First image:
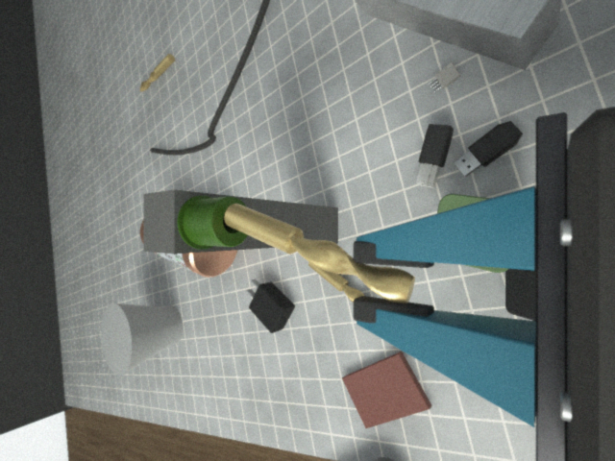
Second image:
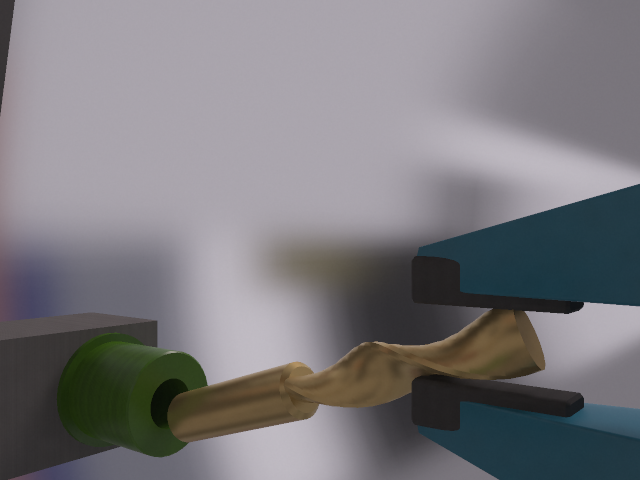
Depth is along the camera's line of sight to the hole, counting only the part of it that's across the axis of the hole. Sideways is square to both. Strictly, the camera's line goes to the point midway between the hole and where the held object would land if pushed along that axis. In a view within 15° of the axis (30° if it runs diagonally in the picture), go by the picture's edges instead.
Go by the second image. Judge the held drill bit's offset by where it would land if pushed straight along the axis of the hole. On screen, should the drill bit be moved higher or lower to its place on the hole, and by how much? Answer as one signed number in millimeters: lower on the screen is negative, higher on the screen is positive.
+2.2 mm

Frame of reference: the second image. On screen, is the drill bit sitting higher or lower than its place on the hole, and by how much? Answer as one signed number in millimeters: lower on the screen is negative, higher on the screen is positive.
-2.2 mm

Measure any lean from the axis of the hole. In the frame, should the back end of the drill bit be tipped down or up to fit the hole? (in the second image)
down

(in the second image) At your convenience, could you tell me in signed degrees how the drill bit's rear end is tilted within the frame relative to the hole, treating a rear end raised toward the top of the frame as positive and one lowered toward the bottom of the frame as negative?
+16°

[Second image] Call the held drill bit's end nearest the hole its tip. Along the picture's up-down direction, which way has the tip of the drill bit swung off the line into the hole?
Downward

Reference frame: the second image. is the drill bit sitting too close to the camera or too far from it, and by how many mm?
too far from the camera, 3.2 mm

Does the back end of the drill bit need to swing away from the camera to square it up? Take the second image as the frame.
Yes
